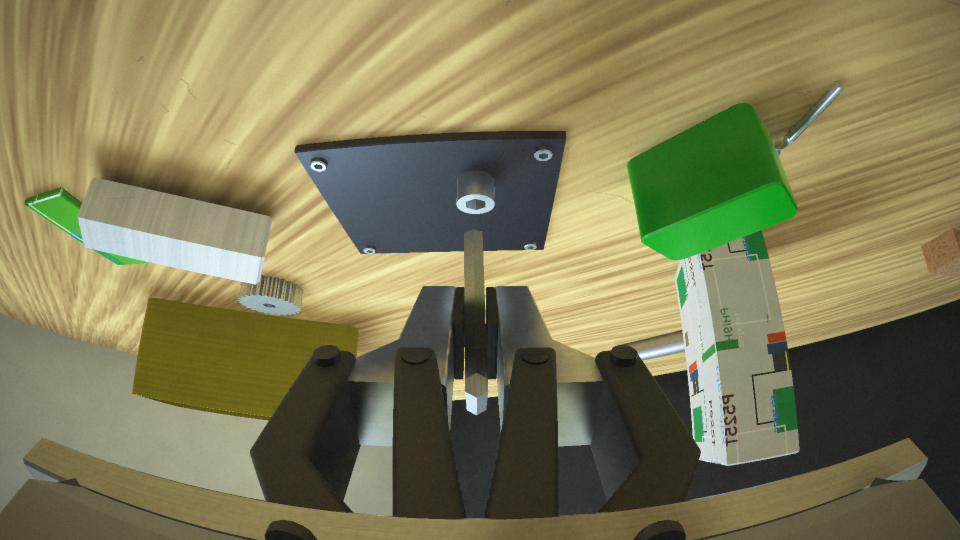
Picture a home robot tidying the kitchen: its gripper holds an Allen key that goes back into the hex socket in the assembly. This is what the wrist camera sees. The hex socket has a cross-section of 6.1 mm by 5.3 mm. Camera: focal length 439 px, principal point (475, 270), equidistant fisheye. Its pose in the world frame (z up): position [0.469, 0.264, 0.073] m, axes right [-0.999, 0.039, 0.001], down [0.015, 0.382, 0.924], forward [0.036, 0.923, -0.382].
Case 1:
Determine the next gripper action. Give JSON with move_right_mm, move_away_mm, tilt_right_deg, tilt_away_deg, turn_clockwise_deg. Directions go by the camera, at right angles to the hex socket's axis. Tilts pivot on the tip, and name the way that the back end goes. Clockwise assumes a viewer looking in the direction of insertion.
{"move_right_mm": 0.6, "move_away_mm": -1.2, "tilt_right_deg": -1, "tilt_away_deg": 9, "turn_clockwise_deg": -3}

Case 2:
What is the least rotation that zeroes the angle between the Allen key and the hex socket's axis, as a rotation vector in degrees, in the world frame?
[-9, 1, 0]

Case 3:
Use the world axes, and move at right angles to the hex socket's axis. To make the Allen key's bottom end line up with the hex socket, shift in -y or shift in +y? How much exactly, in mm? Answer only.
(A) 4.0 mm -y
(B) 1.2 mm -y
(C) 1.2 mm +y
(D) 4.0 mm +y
B

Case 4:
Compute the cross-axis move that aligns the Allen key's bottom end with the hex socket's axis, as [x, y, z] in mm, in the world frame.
[-0.7, -1.2, 0.0]

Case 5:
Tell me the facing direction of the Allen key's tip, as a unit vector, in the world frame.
[0.02, 0.15, -0.99]

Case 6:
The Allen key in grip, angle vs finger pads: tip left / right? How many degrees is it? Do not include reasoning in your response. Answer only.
1° left
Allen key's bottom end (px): (473, 234)
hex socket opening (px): (475, 204)
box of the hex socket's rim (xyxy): [465, 199, 485, 209]
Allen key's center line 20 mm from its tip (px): (474, 301)
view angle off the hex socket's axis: 59°
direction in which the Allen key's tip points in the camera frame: [-0.02, -0.85, 0.52]
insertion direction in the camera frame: [0.00, -0.92, 0.38]

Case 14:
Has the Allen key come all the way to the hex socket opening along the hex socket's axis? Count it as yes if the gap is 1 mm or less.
no
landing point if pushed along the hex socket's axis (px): (473, 206)
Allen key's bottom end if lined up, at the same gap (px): (475, 232)
